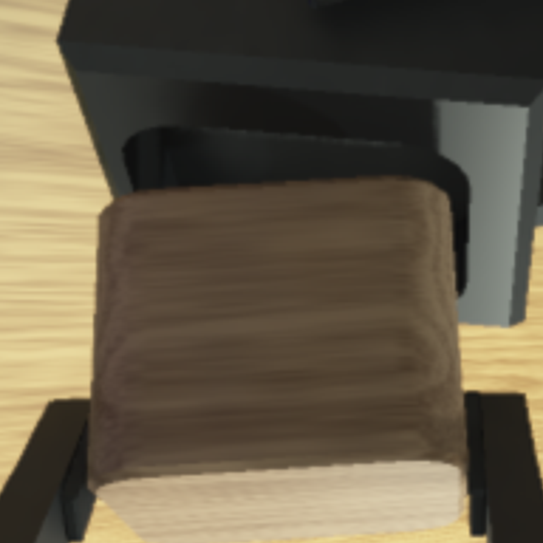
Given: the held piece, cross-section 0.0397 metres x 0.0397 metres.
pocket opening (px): (303, 225)
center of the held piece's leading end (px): (285, 245)
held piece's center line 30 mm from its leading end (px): (290, 494)
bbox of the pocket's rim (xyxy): [109, 119, 472, 313]
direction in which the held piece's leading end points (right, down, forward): [-0.07, -0.89, 0.44]
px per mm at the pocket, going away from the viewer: 3.8
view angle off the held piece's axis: 69 degrees
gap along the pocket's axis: 6 mm
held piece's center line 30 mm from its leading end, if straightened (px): (243, 483)
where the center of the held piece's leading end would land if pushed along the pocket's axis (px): (293, 199)
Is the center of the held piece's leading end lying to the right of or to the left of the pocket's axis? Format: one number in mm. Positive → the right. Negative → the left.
-2
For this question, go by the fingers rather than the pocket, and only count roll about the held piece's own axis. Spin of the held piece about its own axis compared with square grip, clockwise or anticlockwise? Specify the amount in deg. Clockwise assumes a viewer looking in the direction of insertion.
0 degrees
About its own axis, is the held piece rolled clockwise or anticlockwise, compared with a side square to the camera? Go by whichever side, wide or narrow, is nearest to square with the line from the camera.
anticlockwise
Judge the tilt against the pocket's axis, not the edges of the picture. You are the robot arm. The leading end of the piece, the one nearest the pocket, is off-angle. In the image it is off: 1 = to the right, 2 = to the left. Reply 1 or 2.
2
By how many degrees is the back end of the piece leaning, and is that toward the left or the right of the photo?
10°, toward the right.
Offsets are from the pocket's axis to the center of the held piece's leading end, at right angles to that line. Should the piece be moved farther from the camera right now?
Yes
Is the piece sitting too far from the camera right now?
No
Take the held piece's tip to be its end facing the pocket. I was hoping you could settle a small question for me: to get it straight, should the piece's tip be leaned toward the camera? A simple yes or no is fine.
No
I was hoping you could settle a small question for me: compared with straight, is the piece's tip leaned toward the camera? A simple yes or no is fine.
Yes
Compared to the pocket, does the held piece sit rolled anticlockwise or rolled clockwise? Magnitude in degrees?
0 degrees
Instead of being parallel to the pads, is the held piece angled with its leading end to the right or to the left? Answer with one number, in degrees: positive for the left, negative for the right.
3
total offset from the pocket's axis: 6 mm
